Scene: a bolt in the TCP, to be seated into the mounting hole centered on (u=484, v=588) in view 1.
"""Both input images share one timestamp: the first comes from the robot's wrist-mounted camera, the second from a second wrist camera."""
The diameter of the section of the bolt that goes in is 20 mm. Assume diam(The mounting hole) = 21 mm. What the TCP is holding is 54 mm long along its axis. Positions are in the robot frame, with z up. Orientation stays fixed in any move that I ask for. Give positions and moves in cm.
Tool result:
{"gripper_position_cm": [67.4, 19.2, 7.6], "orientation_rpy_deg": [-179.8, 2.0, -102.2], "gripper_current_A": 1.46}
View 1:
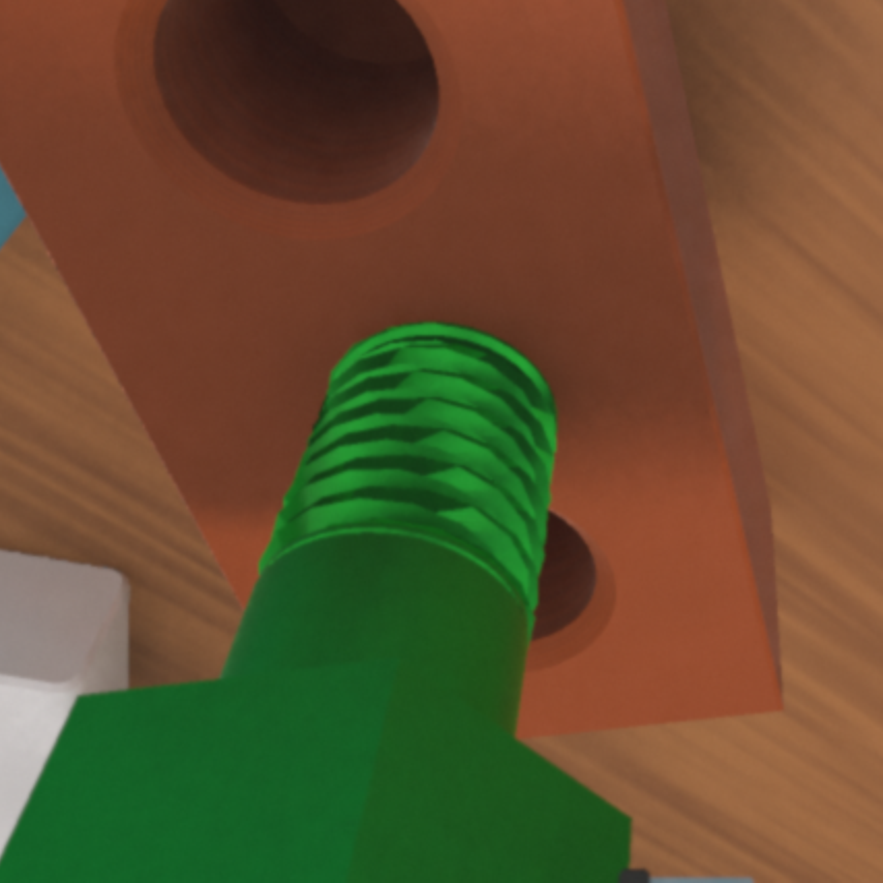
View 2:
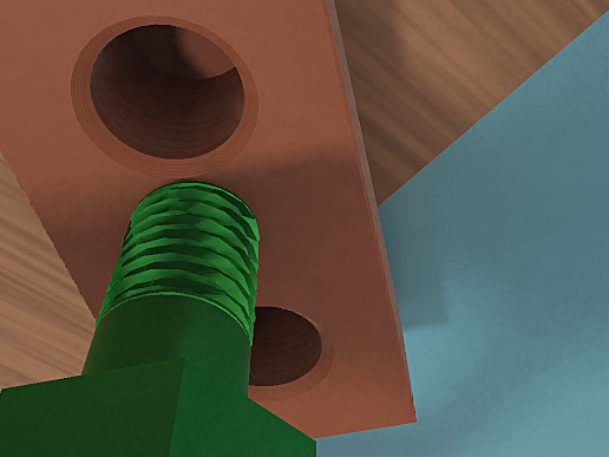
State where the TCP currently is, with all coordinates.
[67.4, 19.2, 7.6]
